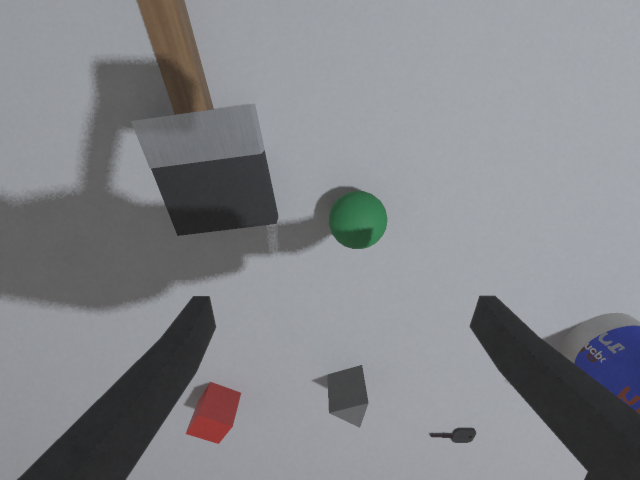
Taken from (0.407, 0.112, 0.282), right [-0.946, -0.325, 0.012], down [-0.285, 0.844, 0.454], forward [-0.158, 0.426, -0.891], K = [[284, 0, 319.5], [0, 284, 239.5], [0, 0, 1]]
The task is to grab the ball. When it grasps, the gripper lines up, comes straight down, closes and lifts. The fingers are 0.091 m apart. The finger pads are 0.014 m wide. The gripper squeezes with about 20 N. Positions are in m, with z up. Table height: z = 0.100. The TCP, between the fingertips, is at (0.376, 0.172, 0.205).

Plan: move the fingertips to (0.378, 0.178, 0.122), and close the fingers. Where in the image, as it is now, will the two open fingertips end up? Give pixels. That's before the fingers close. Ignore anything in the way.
(252, 225) and (399, 226)

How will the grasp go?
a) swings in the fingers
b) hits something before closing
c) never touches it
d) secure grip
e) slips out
d
